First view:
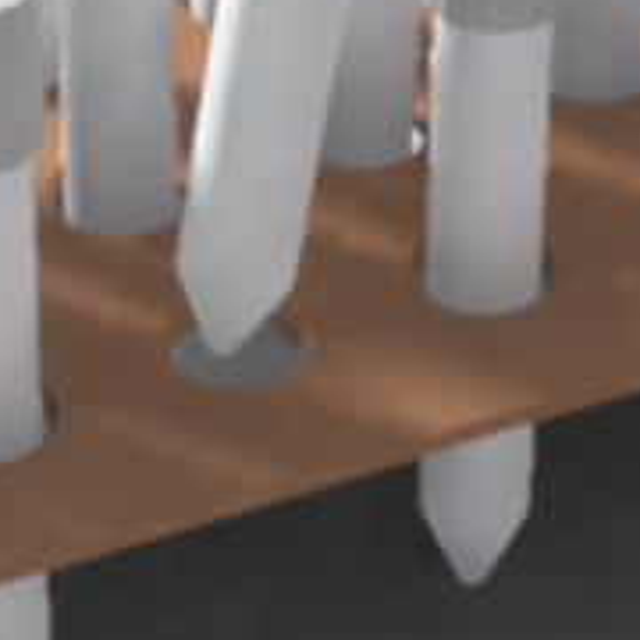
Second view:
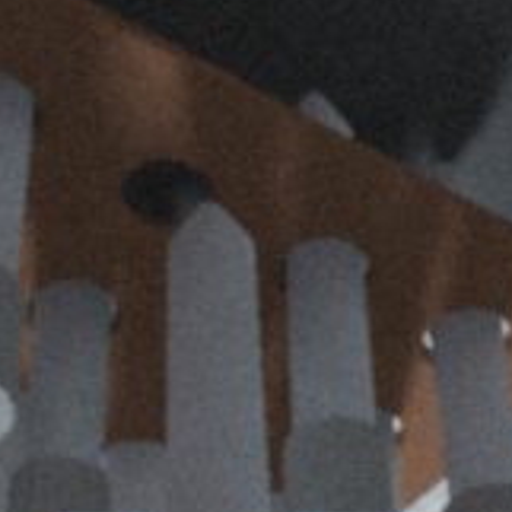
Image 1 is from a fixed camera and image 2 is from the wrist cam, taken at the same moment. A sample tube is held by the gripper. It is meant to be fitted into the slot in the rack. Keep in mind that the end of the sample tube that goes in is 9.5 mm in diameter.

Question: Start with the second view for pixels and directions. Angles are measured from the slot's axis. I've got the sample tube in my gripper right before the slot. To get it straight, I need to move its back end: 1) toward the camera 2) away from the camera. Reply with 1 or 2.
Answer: 2
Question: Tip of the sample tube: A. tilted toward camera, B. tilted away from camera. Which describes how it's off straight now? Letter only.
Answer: B
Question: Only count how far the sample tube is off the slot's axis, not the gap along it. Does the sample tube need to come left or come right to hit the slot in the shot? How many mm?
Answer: Left, 5 mm
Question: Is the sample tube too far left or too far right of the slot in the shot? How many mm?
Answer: Right, 5 mm
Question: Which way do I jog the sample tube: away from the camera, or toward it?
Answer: away
